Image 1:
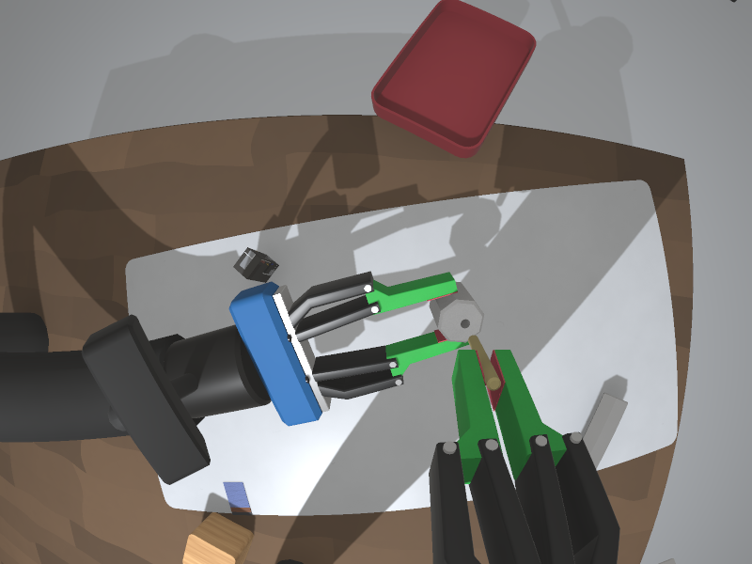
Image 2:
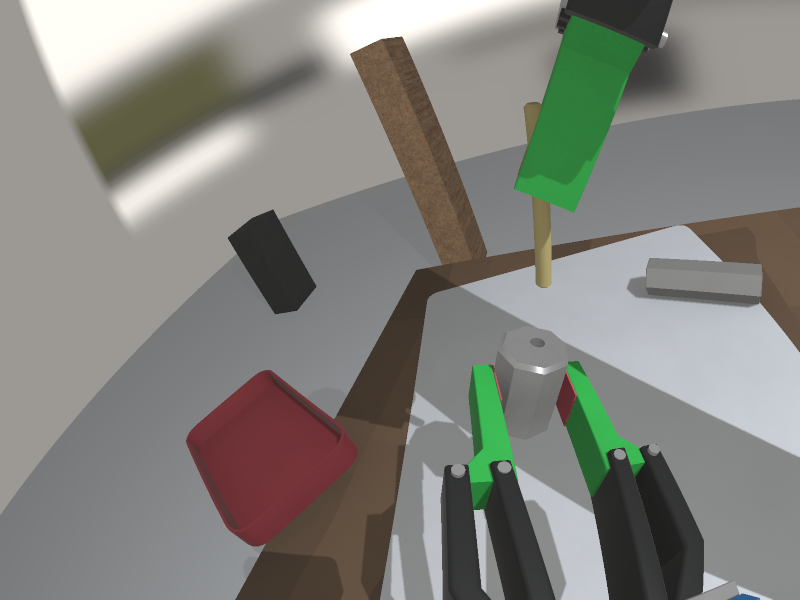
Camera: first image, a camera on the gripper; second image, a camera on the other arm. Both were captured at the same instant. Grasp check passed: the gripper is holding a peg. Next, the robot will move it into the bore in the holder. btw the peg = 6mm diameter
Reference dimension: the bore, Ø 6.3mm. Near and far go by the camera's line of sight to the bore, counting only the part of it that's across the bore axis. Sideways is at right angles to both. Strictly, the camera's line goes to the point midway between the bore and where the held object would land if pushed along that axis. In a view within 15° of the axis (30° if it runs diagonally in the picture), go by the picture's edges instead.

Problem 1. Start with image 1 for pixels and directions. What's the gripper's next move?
Tilt the peg's rear end 12° to the far side, pivoting on its tip. Shift the peg 3.1 mm to the far side. Then slide it straight in.
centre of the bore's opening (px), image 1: (465, 323)
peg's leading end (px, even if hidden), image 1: (473, 339)
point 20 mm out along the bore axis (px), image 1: (472, 337)
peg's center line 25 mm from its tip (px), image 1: (479, 353)
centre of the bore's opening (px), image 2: (537, 342)
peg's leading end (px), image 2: (543, 285)
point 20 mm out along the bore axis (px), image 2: (546, 300)
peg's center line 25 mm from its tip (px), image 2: (542, 224)
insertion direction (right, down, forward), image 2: [0.01, 0.85, 0.53]
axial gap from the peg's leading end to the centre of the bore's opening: 27.7 mm
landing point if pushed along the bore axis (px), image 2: (531, 344)
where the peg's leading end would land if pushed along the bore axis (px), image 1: (462, 320)
